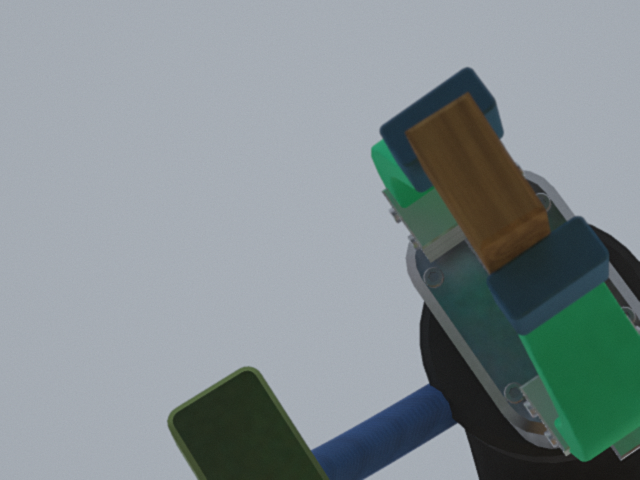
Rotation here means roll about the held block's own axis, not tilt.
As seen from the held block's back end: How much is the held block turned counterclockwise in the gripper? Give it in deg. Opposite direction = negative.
3
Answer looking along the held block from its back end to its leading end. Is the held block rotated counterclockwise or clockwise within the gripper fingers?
Counterclockwise
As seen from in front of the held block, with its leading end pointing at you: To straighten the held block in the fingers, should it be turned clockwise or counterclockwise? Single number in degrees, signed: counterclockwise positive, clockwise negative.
3
